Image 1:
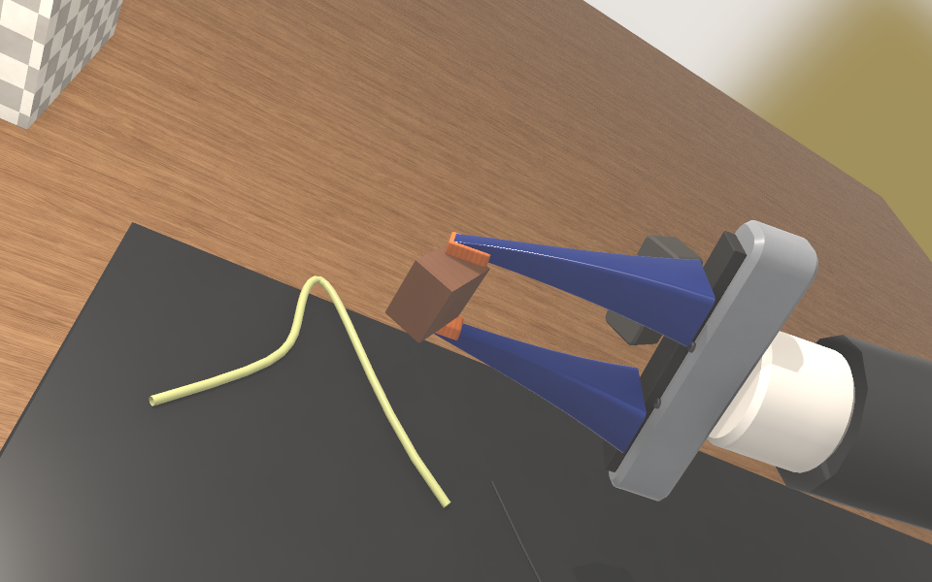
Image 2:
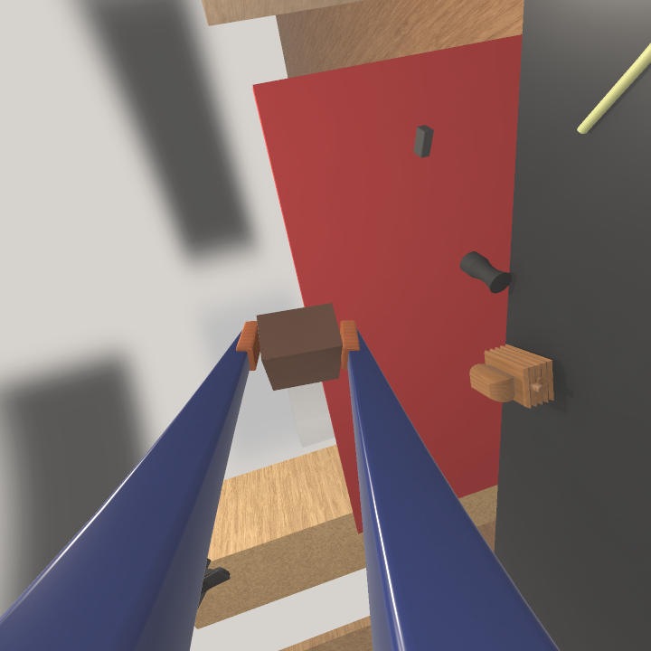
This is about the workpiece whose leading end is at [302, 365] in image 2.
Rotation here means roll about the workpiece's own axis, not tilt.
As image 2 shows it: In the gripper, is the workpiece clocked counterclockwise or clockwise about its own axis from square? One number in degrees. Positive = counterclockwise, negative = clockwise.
+11
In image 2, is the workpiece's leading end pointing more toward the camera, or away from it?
Away
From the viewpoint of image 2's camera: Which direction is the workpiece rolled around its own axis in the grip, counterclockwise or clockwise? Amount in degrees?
Counterclockwise, 11 degrees
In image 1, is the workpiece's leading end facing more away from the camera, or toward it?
Toward
